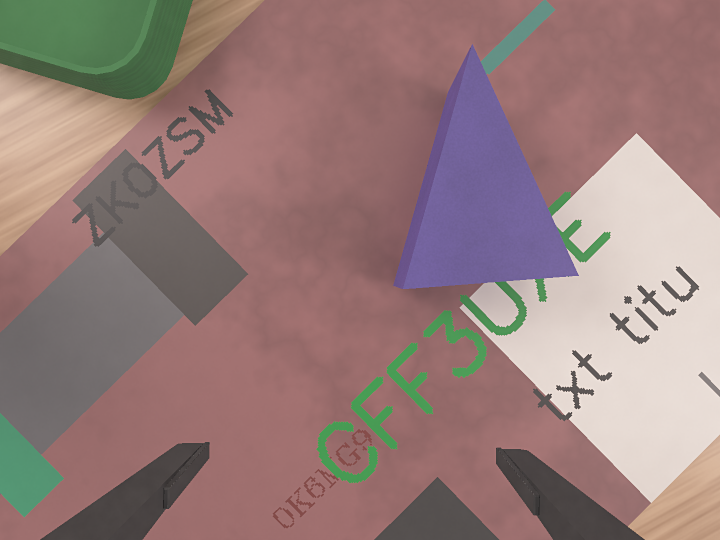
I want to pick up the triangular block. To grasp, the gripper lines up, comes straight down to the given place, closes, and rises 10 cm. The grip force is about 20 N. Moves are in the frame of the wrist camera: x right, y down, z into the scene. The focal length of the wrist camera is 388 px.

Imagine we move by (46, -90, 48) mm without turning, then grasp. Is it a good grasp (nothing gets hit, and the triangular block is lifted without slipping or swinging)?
Yes

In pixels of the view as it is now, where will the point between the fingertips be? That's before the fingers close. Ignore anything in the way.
(469, 170)
